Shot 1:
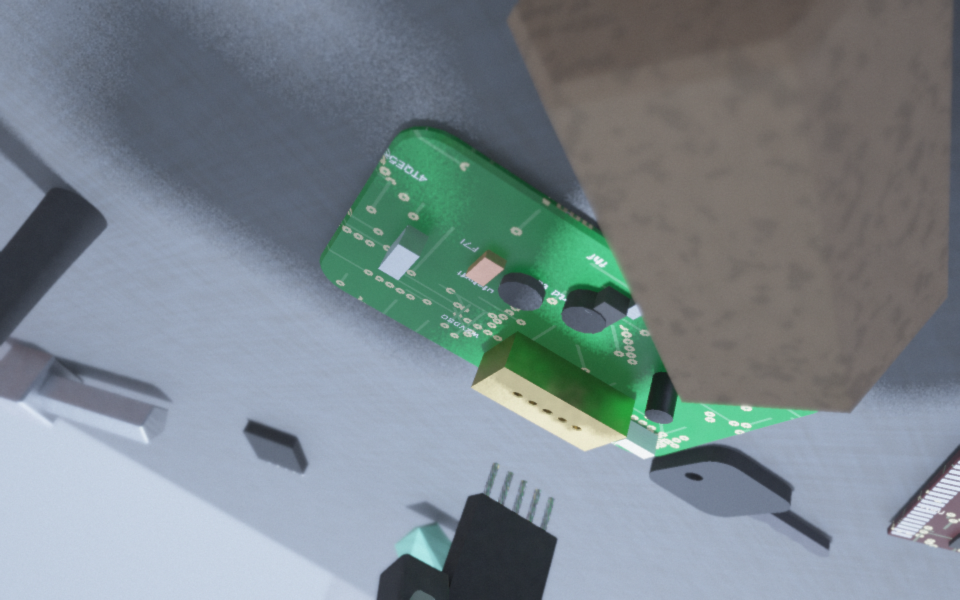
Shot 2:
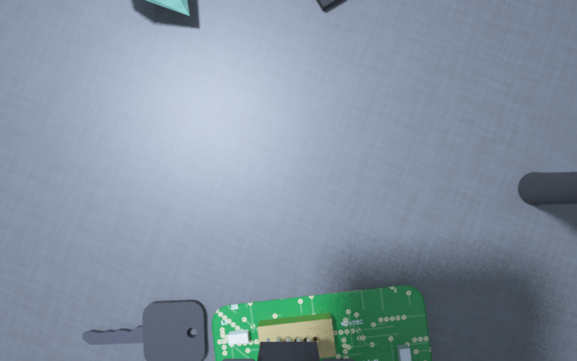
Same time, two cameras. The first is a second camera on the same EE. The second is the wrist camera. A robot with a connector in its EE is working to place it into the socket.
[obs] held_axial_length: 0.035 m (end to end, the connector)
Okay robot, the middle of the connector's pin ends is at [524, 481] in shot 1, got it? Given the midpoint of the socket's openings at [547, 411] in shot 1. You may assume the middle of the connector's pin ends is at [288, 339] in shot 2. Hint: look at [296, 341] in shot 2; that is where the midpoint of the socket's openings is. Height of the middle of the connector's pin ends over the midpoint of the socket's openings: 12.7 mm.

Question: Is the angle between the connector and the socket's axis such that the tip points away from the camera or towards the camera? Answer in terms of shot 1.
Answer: Away

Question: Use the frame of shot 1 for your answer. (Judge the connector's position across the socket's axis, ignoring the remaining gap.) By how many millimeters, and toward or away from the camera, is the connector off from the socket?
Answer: 5.7 mm away from the camera.

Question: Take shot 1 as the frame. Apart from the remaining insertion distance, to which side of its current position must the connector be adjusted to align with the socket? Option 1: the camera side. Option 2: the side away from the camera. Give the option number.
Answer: 1

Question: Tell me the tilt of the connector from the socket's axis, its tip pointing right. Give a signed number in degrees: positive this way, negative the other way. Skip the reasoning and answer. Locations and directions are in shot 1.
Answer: -0.3

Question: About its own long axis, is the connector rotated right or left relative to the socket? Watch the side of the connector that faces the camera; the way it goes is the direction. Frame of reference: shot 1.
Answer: Right
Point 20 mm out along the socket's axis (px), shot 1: [516, 509]
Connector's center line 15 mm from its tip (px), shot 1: [501, 558]
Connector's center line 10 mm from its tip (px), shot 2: [288, 352]
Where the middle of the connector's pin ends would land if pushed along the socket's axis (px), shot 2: [289, 328]
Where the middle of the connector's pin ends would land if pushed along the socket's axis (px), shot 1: [542, 423]

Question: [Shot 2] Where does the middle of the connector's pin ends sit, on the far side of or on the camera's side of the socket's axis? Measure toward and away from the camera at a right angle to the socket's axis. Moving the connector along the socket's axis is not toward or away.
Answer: Camera's side

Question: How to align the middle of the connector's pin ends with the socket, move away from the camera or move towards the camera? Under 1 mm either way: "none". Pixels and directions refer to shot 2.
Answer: Away
